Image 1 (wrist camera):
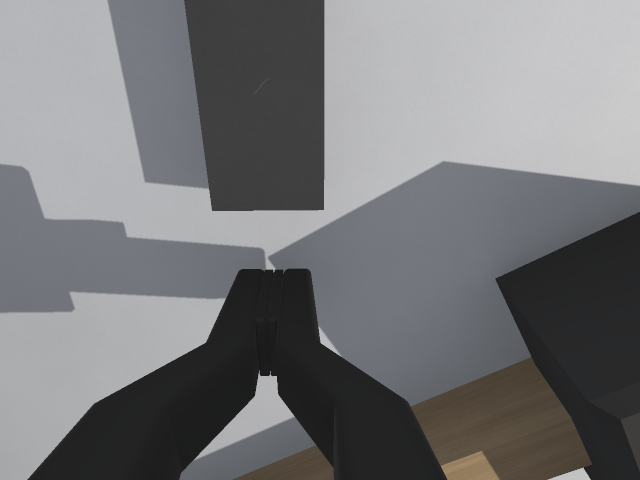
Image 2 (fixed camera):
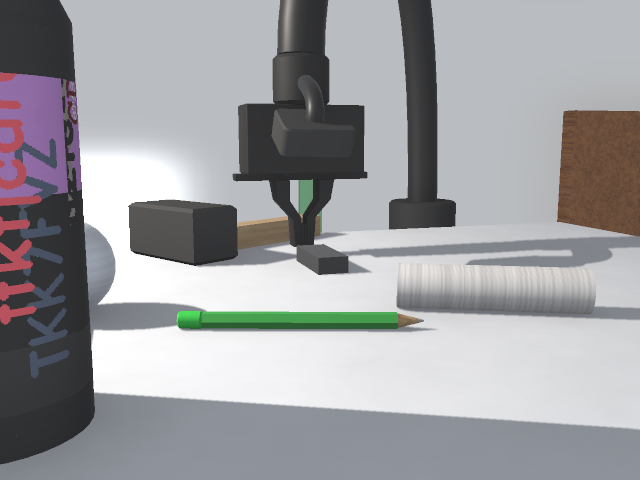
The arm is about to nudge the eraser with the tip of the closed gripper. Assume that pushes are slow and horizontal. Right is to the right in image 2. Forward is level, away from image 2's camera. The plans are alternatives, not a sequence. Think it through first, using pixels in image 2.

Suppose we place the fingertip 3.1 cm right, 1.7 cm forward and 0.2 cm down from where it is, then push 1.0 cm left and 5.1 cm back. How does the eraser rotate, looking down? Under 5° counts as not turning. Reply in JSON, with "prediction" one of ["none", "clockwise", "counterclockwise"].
Center of mass: (321, 258)
Path: (336, 244) to (325, 254)
The line of the push goes through the center of mass.
The fingertip meets that side 58° from head-on, so it slides along it, and the force ends up right of the center of mass.
That turns it counterclockwise.
Answer: {"prediction": "counterclockwise"}

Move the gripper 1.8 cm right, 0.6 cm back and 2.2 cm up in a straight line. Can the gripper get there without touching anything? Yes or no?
Path of the gripper's tip: (301, 245) to (321, 222)
Height above the table: 0.9 cm to 3.0 cm
Nothing is in the way.
Answer: Yes

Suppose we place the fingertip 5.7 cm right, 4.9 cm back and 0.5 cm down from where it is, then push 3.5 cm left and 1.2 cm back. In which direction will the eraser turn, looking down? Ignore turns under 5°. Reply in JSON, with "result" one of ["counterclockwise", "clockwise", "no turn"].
Center of mass: (321, 258)
Path: (370, 260) to (327, 263)
Looking along the push, its line passes 1.0 cm left of the center of mass.
Pushing on the left turns it clockwise.
Answer: {"result": "clockwise"}
